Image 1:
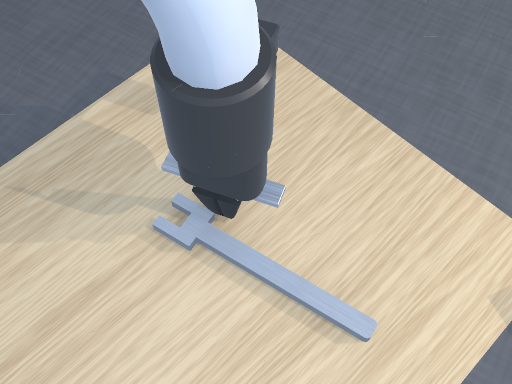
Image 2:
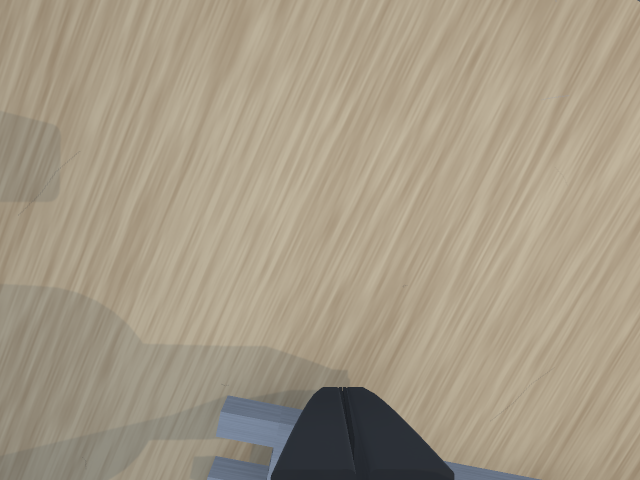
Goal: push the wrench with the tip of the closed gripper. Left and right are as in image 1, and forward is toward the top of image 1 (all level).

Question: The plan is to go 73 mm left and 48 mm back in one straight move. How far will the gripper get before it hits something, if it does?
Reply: About 1 mm
